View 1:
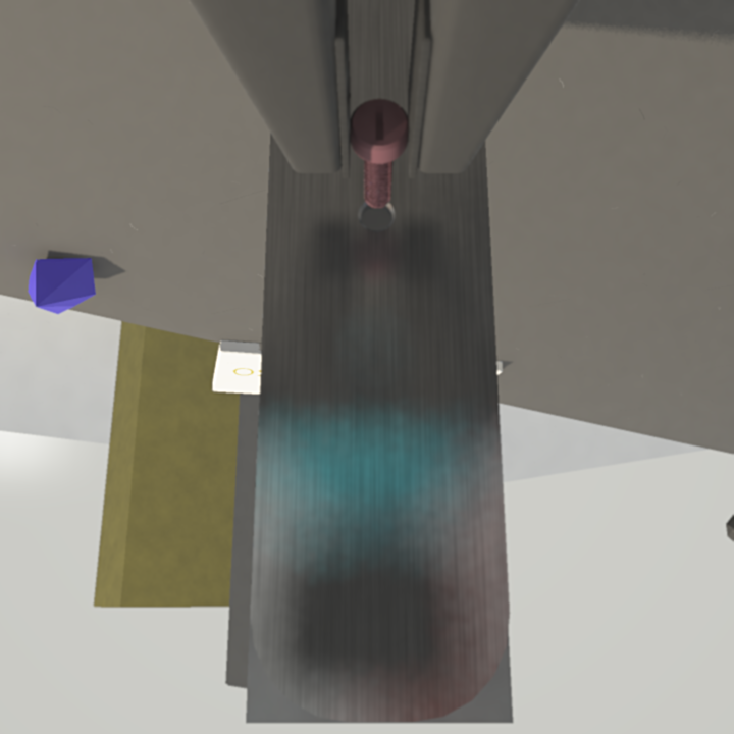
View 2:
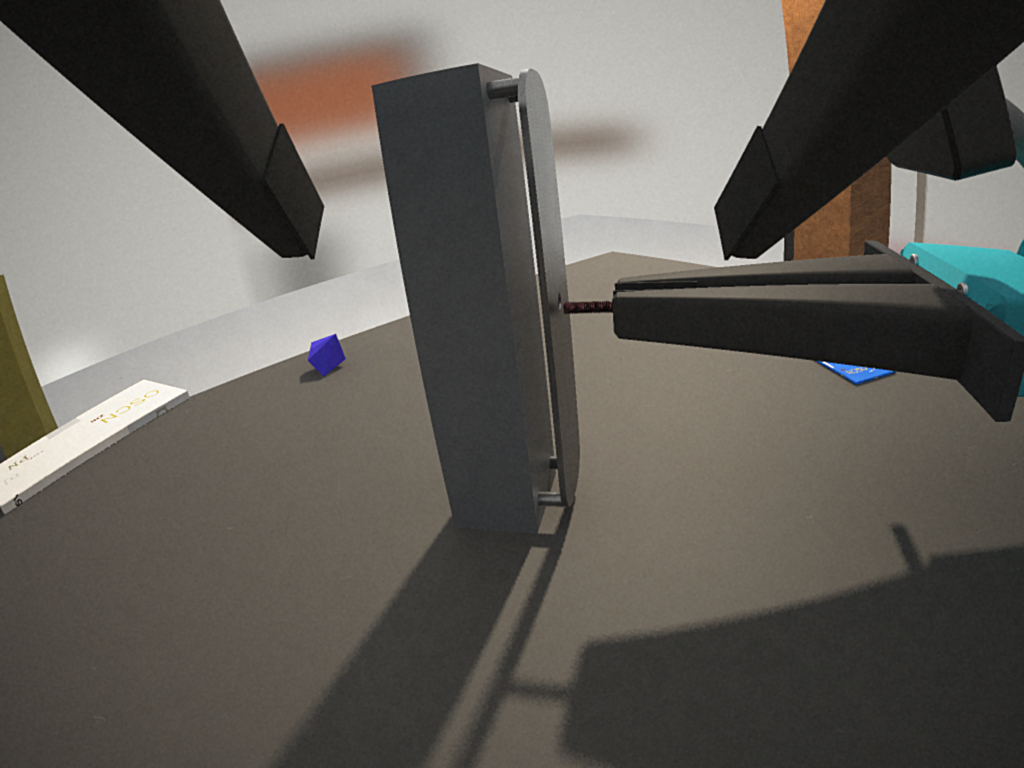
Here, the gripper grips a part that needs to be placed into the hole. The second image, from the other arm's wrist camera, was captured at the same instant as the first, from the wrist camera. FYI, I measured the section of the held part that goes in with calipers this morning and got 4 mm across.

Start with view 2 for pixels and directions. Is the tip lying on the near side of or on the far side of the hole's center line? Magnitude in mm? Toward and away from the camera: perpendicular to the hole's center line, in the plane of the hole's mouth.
far side, 0.5 mm

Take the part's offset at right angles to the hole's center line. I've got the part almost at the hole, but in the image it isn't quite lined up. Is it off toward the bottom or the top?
bottom

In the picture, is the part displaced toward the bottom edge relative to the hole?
Yes
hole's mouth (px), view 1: (376, 215)
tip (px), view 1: (377, 197)
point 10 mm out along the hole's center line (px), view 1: (377, 180)
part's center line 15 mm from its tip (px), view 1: (379, 139)
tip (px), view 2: (564, 308)
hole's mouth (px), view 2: (559, 300)
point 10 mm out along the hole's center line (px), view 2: (592, 299)
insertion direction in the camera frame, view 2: [-0.96, 0.00, 0.27]
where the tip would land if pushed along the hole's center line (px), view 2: (560, 308)
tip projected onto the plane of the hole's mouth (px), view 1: (377, 201)

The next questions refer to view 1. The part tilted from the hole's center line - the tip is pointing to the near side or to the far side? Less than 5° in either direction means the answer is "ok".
ok
